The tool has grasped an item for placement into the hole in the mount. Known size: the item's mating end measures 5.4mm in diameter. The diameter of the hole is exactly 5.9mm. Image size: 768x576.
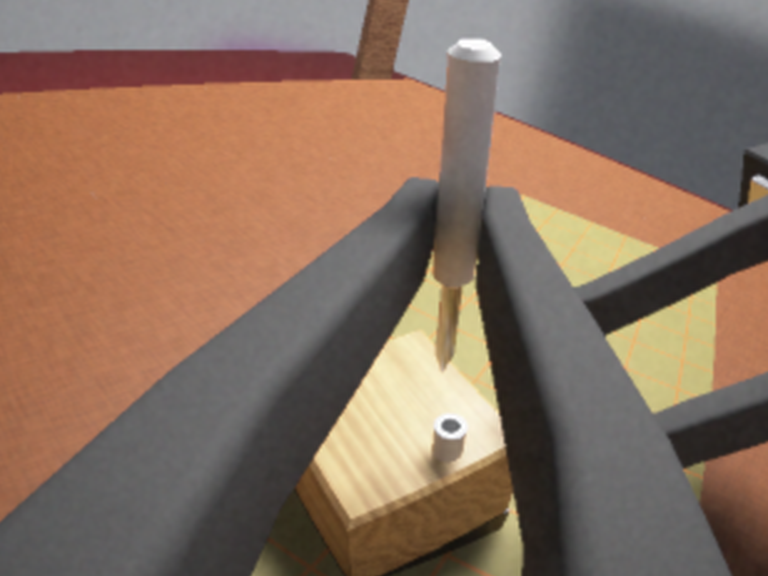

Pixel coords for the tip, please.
(442, 372)

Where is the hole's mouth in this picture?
(450, 425)

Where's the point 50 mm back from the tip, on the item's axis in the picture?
(458, 225)

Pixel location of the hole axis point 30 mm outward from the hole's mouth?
(460, 352)

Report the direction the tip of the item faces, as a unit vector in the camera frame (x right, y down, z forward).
[-0.04, 0.90, 0.43]

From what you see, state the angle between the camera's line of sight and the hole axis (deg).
39 deg

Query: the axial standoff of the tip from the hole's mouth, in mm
14.6 mm

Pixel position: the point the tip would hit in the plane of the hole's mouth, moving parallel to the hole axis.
(438, 405)

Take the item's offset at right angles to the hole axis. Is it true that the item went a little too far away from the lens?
Yes

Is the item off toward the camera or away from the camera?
away from the camera

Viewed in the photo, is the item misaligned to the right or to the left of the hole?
Left

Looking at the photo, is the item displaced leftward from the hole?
Yes

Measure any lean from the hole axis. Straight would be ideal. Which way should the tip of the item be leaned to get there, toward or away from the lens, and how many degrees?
Toward the lens, 2°

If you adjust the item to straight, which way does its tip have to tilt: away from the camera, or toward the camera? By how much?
Toward the camera, 2 degrees
